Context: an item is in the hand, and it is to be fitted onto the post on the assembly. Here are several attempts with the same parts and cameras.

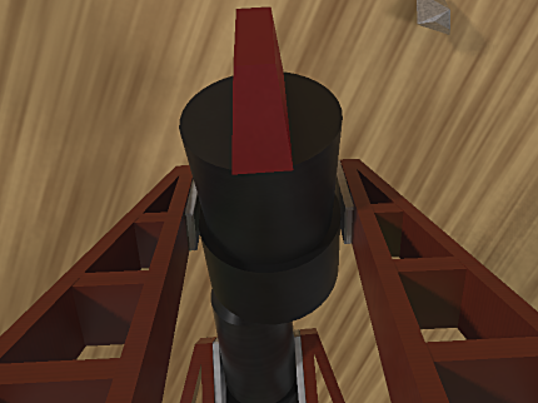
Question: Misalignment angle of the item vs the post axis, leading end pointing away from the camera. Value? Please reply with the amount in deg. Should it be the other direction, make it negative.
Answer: 8

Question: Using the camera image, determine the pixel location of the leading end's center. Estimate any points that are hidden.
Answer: (273, 264)

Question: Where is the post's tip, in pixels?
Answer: (249, 286)

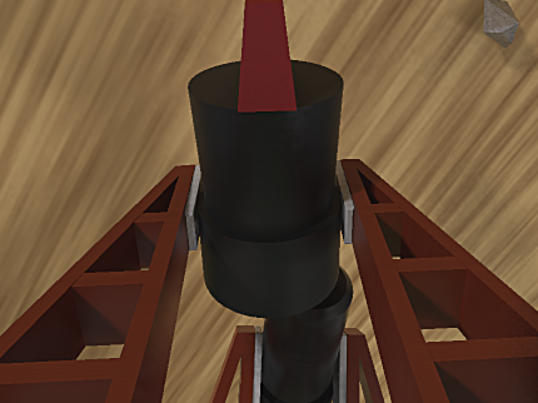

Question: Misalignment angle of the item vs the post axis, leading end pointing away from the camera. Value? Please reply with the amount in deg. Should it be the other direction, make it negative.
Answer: -7

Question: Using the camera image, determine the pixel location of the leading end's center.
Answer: (271, 267)

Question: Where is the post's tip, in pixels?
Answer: (312, 279)

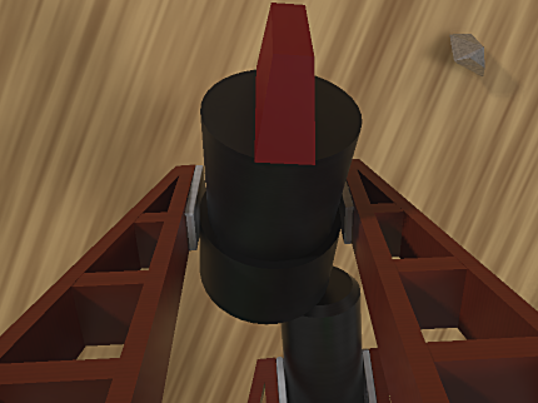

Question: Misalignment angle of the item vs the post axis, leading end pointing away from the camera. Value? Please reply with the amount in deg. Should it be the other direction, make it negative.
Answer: 19

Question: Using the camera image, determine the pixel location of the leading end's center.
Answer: (265, 265)

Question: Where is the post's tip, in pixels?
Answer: (318, 283)

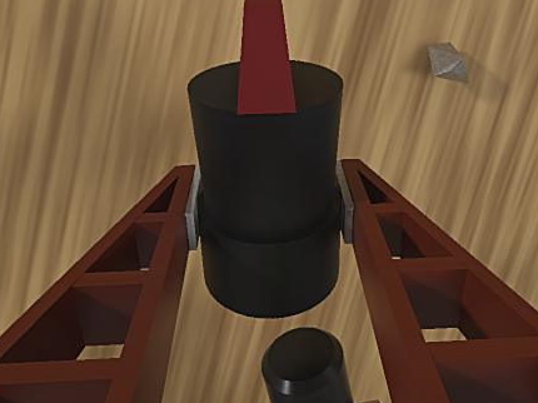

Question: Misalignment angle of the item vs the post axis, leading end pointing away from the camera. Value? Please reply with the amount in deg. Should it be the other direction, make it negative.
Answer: 6

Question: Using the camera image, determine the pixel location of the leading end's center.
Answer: (271, 267)

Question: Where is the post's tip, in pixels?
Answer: (300, 352)

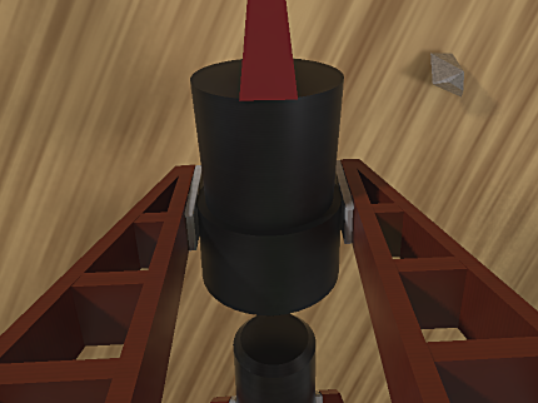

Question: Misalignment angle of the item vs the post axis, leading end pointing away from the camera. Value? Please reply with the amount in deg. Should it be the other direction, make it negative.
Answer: -2

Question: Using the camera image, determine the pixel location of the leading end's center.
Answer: (270, 267)

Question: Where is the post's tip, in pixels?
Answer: (274, 336)

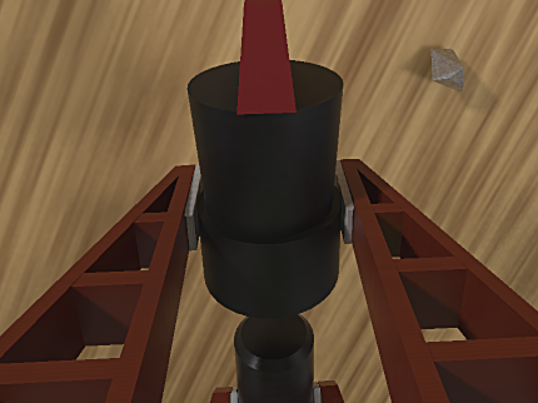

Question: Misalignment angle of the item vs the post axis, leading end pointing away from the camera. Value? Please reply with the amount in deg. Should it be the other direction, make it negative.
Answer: 0

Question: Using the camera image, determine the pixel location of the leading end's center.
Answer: (271, 267)

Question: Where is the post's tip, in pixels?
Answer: (273, 331)

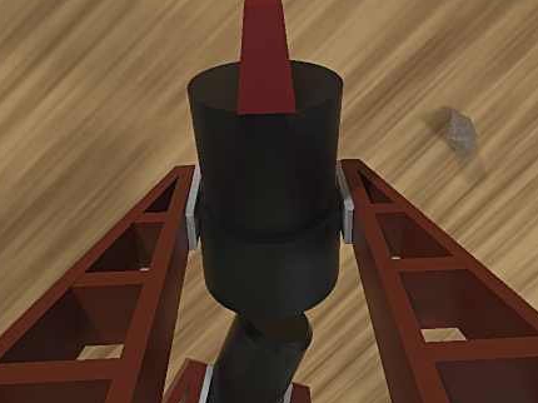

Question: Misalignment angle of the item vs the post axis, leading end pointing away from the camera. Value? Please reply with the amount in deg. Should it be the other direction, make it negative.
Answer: 10

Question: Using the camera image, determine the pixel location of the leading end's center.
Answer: (271, 267)

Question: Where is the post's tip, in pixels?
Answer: (278, 315)

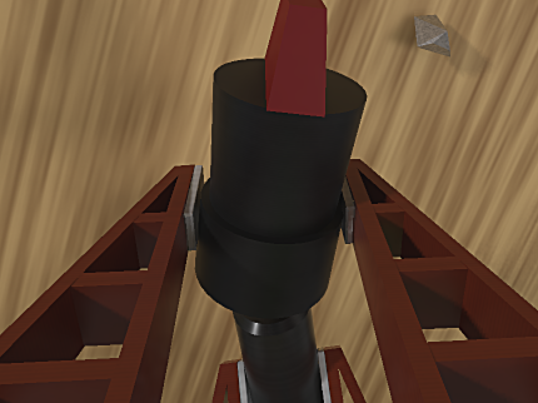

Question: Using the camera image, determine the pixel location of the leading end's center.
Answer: (262, 267)

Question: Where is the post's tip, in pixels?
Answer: (270, 298)
